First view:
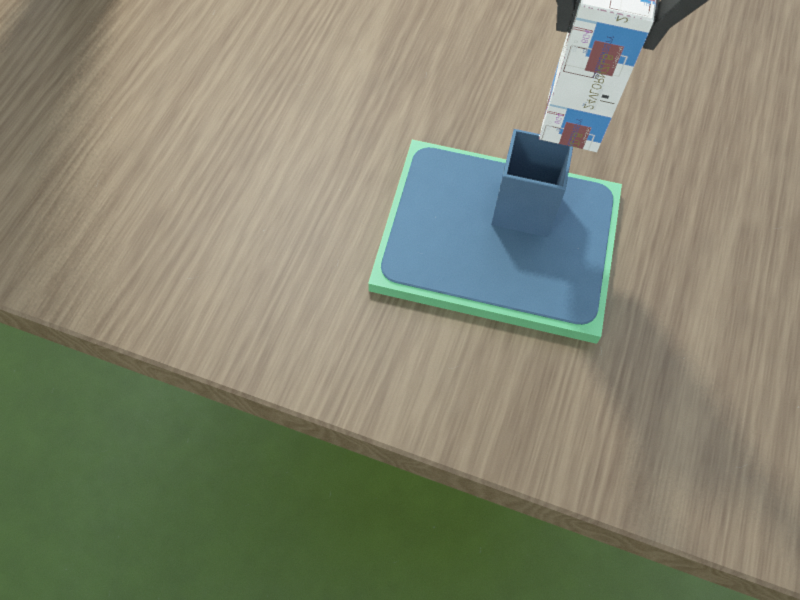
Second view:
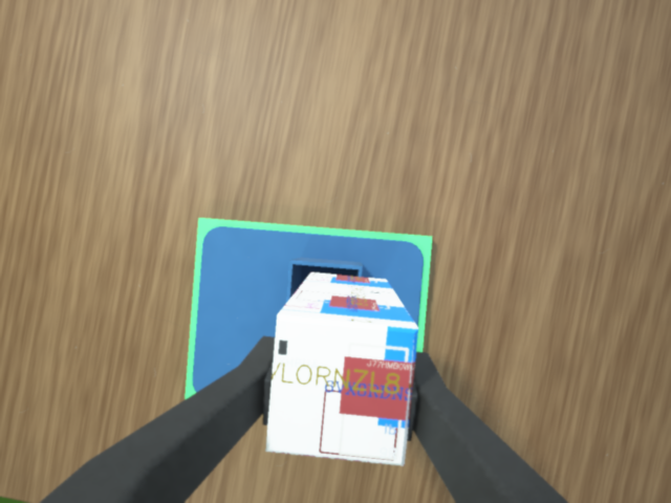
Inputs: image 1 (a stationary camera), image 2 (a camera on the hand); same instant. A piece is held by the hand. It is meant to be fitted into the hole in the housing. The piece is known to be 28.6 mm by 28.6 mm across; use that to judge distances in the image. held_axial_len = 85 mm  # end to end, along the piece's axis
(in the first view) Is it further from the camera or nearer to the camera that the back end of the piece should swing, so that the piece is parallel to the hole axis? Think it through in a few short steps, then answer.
If it were straight, the piece would be seen about 43° from end-on
It's seen about 40° from end-on
Its back end leans 43 - 40 = 3° nearer to the camera, so its tip points further from the camera
Final answer: further

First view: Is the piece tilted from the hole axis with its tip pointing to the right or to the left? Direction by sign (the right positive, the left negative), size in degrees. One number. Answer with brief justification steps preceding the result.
Tip at (572, 123)
50 mm back along its center line: (598, 50)
If it were straight, that would be at (598, 46)
The difference has a component of 1.5 px to the right
At about 2.32 px/mm, that's 1.5 / 2.32 = 0.6 mm
Its back end leans asin(0.6 / 50) = 1° that way, so its tip points to the left
Final answer: -1

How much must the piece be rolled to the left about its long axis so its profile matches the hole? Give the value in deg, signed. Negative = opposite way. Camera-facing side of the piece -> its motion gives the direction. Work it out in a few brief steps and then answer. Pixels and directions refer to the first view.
Across its tip, its midline runs from (545, 117) to (598, 129)
Matched to the hole, that would run from (545, 118) to (598, 129)
So it's rolled about 1° to the left
Final answer: -1
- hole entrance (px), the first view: (539, 158)
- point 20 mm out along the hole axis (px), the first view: (546, 133)
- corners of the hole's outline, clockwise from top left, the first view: (516, 131), (571, 142), (563, 186), (506, 174)
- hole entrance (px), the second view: (323, 300)
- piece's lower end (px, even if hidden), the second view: (345, 312)
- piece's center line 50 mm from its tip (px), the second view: (343, 346)
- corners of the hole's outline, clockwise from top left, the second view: (292, 264), (359, 269), (353, 336), (287, 330)
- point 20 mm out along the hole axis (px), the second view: (319, 305)
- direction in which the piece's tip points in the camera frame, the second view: [0.03, -0.06, 1.00]
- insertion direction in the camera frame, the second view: [0.04, -0.02, 1.00]
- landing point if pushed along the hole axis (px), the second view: (346, 302)
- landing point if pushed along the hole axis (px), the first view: (558, 162)
